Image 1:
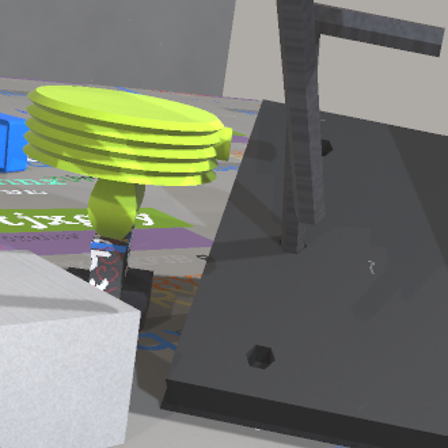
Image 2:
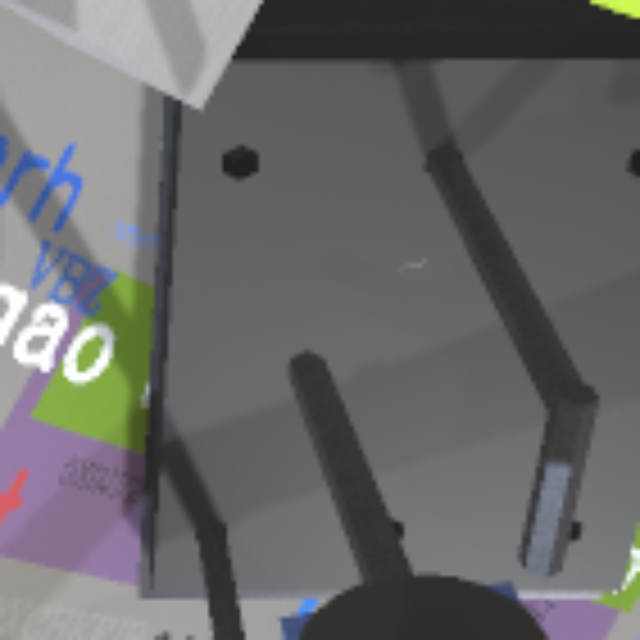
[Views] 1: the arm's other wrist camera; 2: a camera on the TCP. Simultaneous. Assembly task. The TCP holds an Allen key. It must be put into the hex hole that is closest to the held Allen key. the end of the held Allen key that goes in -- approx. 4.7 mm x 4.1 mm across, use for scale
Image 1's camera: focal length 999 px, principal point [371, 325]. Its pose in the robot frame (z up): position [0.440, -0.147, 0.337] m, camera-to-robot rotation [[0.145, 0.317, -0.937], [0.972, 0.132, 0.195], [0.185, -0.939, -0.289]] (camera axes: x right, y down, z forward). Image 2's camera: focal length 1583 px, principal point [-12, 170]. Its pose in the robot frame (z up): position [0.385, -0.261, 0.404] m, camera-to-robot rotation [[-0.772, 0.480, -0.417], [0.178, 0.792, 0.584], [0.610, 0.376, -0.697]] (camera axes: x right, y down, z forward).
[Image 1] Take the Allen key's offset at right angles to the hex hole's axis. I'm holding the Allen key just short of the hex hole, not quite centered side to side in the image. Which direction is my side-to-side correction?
Leftward.
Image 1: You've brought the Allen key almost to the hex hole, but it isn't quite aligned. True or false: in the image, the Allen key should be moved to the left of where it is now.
True
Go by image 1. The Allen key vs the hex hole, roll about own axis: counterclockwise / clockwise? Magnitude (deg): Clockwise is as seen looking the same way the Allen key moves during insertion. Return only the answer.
0°
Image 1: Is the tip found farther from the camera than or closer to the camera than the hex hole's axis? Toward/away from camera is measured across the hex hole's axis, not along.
farther
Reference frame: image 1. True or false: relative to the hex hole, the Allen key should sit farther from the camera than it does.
False
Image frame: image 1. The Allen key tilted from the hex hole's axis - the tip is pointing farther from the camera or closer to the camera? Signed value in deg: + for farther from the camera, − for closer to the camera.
-2
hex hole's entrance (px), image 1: [260, 357]
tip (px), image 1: [310, 215]
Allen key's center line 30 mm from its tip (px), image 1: [298, 54]
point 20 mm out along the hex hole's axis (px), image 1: [261, 291]
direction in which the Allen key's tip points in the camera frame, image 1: [0.00, 0.60, 0.80]
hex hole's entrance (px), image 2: [240, 162]
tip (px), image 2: [306, 366]
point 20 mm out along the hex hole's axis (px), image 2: [262, 239]
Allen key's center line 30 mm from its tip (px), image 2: [364, 518]
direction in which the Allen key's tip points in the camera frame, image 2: [-0.01, -0.38, 0.92]
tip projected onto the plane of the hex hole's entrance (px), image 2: [259, 205]
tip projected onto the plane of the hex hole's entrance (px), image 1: [299, 350]
